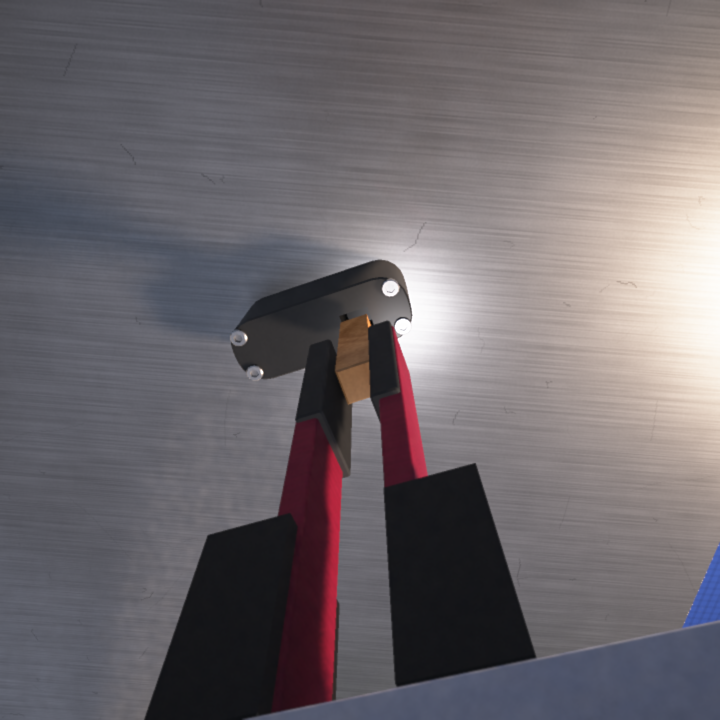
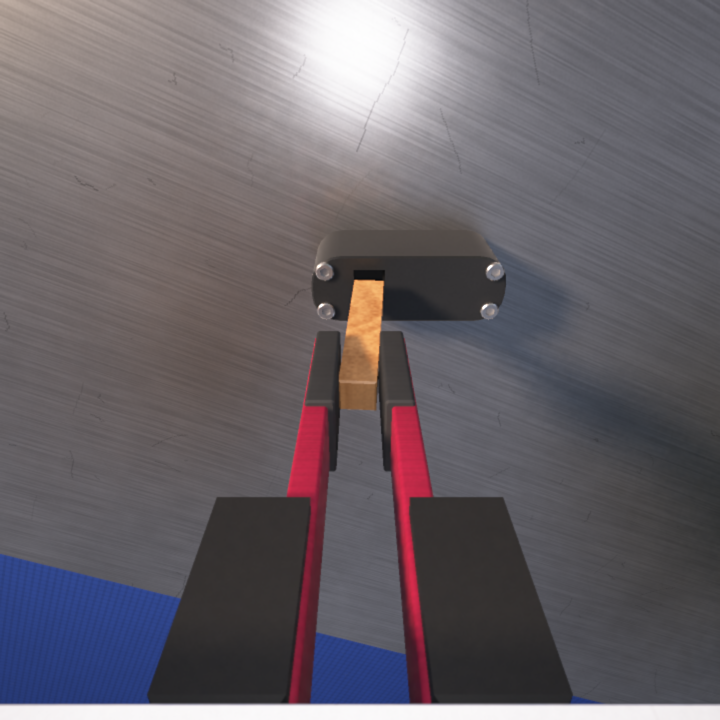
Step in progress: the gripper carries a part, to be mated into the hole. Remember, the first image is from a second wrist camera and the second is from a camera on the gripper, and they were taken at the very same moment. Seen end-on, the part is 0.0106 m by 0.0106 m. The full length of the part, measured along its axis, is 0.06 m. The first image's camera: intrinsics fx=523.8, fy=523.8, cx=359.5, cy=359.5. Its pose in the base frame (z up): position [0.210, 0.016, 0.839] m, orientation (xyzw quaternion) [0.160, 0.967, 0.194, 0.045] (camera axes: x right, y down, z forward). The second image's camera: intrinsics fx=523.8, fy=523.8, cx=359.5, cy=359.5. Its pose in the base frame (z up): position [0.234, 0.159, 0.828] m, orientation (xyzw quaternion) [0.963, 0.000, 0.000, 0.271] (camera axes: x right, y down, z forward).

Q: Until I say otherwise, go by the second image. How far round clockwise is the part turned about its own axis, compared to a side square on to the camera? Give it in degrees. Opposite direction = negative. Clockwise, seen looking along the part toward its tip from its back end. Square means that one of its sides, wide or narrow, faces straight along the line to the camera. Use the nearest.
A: -5
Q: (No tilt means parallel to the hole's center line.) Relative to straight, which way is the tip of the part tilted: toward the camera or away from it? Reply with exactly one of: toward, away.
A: toward
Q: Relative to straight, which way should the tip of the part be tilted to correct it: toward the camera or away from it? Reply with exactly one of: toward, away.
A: away
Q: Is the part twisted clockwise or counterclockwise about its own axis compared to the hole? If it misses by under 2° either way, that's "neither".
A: neither
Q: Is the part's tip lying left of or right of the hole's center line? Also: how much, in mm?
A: 0 mm
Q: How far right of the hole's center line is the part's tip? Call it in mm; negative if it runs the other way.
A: 0
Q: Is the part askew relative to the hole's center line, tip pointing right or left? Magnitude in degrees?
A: Right, 4°
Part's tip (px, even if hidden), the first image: [358, 330]
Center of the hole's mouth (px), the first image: [358, 324]
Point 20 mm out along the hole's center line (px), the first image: [356, 342]
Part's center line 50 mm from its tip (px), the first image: [359, 371]
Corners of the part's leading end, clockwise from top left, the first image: [342, 323], [365, 315], [373, 338], [350, 345]
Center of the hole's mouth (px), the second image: [369, 284]
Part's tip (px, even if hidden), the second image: [369, 292]
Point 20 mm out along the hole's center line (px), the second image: [370, 307]
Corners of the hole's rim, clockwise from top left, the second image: [353, 270], [385, 270], [384, 298], [353, 298]
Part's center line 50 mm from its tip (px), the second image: [359, 374]
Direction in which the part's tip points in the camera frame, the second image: [0.07, -0.59, 0.80]
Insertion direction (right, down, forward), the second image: [0.00, -0.52, 0.85]
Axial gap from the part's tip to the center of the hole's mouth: 7 mm
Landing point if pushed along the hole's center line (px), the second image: [368, 284]
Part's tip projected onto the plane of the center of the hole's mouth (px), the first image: [358, 324]
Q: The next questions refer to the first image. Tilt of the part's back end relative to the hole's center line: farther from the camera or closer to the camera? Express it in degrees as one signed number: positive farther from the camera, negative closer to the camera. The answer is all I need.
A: -6
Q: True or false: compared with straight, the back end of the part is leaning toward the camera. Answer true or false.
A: true
